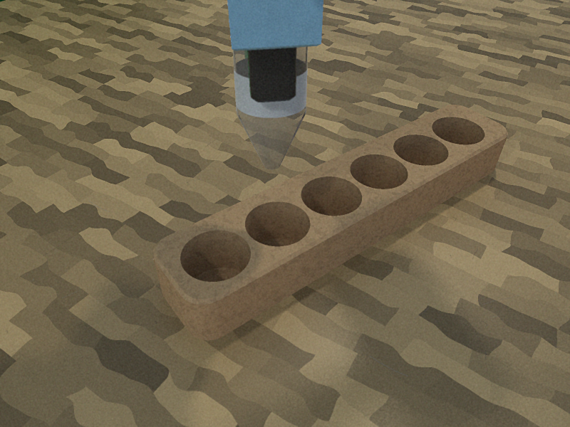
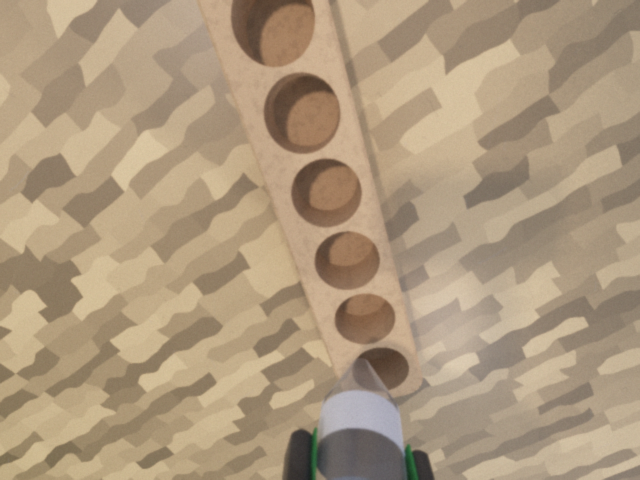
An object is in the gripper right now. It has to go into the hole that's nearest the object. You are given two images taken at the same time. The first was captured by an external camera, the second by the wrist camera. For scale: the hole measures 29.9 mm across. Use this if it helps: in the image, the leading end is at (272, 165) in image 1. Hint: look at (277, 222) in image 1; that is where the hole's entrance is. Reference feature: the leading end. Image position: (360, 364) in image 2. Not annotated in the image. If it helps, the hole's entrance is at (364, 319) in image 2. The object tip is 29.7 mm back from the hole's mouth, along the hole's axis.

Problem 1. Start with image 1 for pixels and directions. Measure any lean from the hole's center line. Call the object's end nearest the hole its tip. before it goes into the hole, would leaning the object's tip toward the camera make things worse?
yes
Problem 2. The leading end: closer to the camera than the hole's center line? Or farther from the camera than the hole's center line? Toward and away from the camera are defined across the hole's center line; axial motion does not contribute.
Farther
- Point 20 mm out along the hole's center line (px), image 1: (277, 189)
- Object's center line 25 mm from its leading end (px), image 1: (271, 110)
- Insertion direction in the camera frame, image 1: [-0.01, 0.74, 0.67]
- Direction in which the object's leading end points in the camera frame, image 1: [0.00, 0.80, 0.60]
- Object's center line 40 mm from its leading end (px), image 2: (359, 455)
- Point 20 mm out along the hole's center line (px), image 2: (369, 347)
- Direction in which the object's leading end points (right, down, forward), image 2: [0.12, -0.36, 0.93]
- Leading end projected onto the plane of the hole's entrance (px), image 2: (355, 321)
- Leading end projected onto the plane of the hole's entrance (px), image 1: (272, 217)
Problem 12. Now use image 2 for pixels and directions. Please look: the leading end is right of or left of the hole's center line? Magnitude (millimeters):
Left, 4.6 mm
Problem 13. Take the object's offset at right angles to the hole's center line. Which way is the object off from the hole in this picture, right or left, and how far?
Left, 4.6 mm
